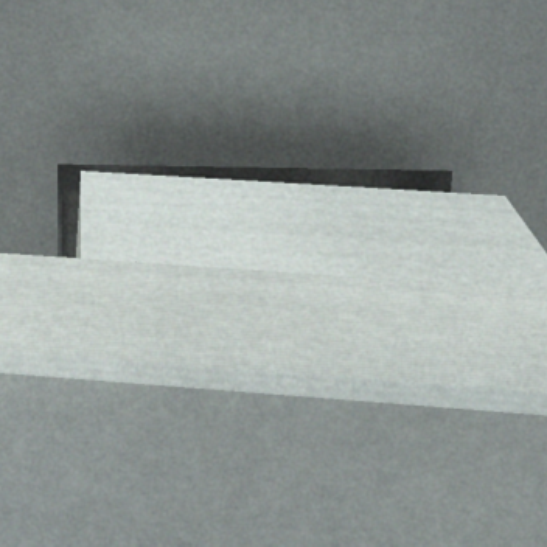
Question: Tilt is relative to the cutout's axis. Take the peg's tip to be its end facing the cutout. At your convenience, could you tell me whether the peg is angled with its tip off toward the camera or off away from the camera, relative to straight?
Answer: Toward
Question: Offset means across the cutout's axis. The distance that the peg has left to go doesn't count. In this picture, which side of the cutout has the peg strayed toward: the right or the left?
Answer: It has strayed toward the right.
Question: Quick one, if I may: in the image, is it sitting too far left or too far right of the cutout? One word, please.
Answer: right
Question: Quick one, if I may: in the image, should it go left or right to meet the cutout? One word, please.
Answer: left
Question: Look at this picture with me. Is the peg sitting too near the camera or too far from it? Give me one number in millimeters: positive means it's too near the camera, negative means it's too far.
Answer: +3 mm
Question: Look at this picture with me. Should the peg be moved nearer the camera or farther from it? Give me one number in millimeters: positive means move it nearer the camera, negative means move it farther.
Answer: -3 mm
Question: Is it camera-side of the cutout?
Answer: Yes.
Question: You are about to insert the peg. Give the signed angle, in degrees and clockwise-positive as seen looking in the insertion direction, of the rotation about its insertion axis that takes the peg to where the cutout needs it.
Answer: -3°
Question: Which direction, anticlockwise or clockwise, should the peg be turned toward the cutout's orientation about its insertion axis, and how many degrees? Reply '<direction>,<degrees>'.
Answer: anticlockwise,3
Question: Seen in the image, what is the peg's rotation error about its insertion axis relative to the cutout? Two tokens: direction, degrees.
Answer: clockwise 3
